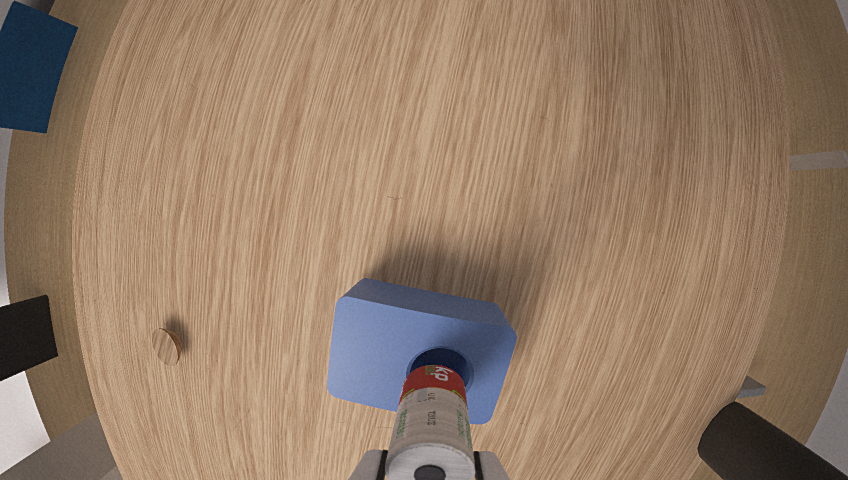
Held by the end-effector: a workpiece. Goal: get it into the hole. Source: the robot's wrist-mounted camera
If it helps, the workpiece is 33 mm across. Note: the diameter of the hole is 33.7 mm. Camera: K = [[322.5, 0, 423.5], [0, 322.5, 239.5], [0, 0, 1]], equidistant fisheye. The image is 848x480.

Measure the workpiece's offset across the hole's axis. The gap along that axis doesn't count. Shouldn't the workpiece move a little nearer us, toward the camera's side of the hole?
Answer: Yes

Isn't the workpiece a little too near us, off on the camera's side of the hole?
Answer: No

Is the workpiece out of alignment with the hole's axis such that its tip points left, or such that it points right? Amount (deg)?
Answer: 0°

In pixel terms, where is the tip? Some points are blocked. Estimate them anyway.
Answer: (433, 391)

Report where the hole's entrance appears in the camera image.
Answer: (440, 376)

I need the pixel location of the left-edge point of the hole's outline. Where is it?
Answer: (409, 376)

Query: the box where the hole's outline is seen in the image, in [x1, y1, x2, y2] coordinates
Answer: [409, 349, 470, 401]

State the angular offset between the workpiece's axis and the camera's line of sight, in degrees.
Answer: 32

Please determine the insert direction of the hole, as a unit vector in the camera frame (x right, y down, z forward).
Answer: [0.04, -0.09, 1.00]

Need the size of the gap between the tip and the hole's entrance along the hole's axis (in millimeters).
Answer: 11.3

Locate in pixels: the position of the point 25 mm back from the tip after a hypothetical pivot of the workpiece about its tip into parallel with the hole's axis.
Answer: (432, 419)

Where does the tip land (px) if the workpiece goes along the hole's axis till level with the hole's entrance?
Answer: (433, 381)
